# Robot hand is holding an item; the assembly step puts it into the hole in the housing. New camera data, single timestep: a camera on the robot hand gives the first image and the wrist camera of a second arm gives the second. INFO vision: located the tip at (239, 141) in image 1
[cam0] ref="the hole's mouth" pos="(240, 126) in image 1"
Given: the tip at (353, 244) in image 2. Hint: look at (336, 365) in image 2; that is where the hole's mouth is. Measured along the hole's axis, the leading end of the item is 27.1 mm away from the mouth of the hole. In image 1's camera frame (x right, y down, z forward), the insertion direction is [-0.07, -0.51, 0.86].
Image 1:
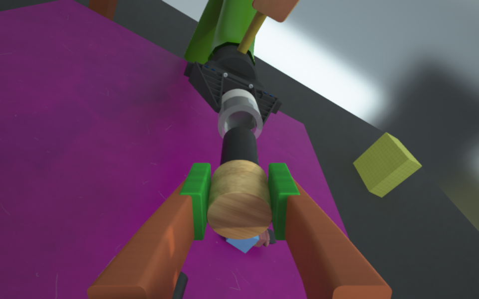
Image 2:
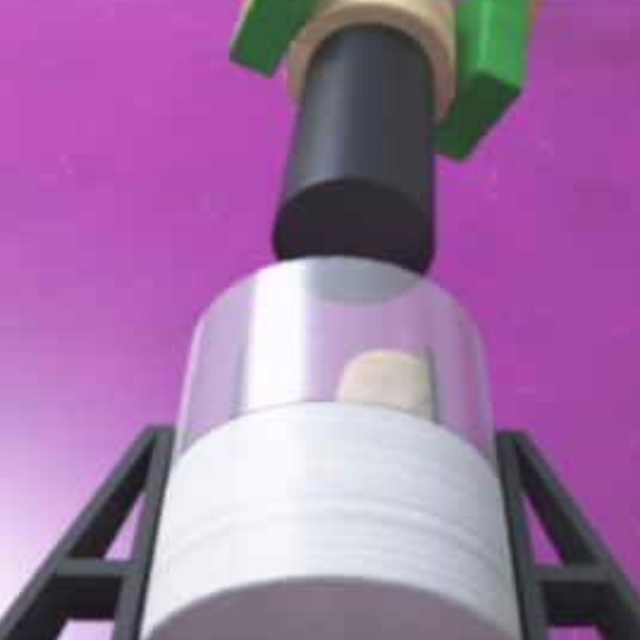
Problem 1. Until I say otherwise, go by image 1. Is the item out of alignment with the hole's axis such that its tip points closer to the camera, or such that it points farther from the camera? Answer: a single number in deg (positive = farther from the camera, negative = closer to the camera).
0.5
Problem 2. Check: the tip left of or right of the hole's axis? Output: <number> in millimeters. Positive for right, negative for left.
-2.7
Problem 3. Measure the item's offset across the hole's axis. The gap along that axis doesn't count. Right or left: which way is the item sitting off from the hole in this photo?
left
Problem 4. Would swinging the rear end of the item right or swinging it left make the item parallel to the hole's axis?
right
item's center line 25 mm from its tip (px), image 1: (239, 159)
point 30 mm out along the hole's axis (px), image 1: (243, 142)
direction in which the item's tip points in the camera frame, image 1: [0.00, -0.51, 0.86]
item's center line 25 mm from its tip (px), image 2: (362, 156)
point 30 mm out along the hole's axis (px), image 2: (339, 225)
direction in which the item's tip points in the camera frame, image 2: [-0.07, 0.61, -0.79]
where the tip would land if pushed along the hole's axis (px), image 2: (352, 373)
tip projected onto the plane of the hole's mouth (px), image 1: (237, 126)
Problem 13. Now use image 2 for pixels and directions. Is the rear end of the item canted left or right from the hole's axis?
right
